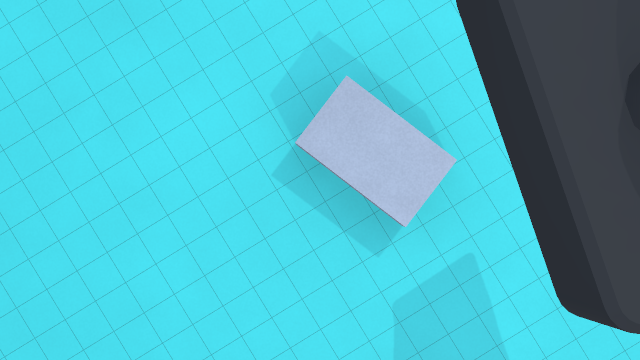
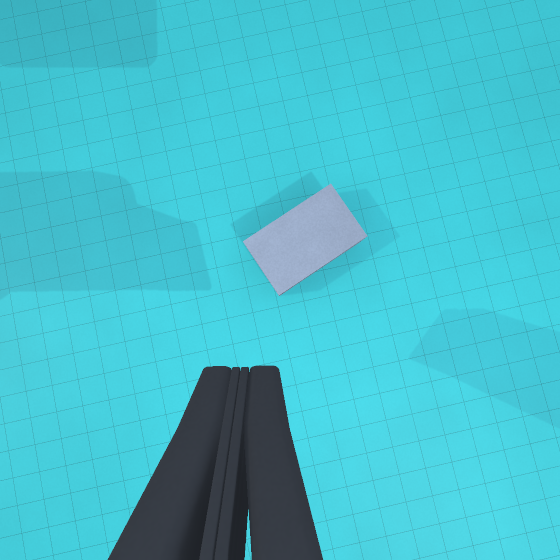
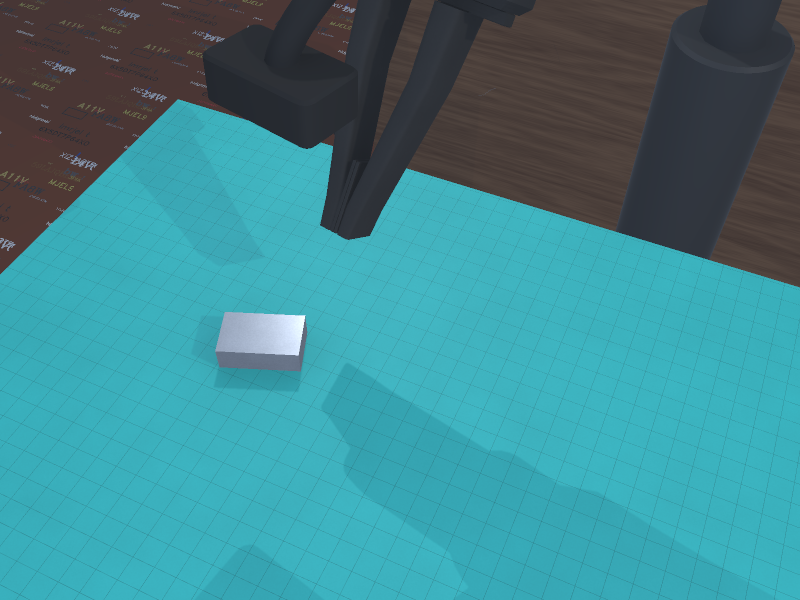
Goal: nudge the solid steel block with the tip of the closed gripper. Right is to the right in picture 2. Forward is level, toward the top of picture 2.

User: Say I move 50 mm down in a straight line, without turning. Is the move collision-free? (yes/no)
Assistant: yes
